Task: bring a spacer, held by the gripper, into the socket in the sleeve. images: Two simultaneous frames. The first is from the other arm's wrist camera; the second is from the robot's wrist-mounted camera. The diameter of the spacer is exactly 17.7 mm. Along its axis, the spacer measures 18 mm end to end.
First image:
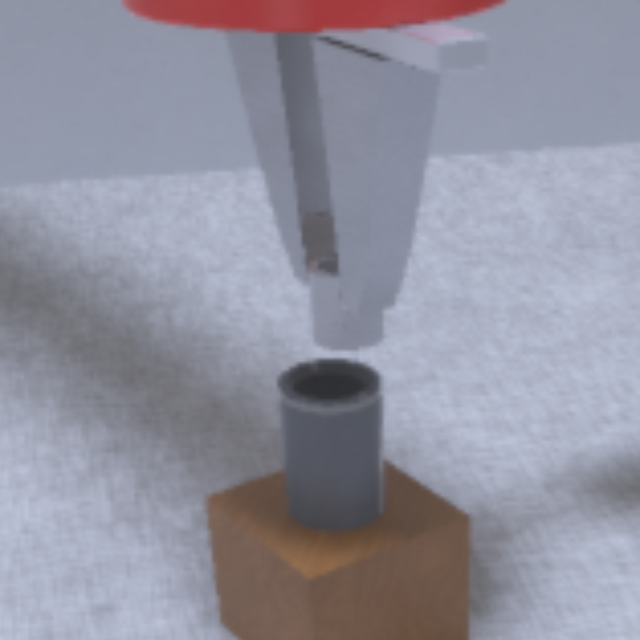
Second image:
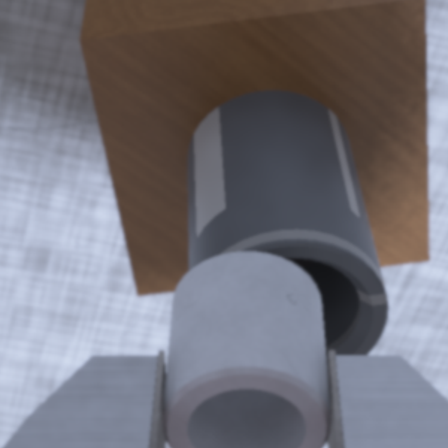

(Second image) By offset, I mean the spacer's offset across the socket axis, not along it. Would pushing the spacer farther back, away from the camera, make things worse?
No
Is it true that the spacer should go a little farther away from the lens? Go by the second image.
Yes
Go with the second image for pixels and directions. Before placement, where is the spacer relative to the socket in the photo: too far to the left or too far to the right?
It's too far to the left.
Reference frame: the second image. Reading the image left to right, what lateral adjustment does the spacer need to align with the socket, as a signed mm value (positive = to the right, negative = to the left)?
+5.1 mm
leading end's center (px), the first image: x=348, y=337
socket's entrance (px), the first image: x=329, y=379
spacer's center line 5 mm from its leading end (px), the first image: x=347, y=317
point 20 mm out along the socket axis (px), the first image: x=325, y=301
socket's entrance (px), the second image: x=290, y=320
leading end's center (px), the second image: x=246, y=308
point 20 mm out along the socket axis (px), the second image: x=306, y=445
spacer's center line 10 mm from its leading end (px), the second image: x=246, y=371
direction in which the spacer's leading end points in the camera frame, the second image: [0.00, -0.56, 0.83]
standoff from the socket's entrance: 6.9 mm
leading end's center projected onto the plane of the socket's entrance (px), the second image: x=243, y=269
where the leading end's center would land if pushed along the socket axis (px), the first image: x=350, y=363
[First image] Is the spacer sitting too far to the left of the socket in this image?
No
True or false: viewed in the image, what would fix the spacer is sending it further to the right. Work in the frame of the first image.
False
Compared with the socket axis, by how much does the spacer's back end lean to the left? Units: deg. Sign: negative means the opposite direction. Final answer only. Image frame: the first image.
+2
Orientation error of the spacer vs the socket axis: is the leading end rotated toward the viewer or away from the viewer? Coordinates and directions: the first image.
toward
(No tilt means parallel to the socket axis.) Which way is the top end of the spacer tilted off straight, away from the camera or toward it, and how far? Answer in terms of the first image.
Away from the camera, 3 degrees
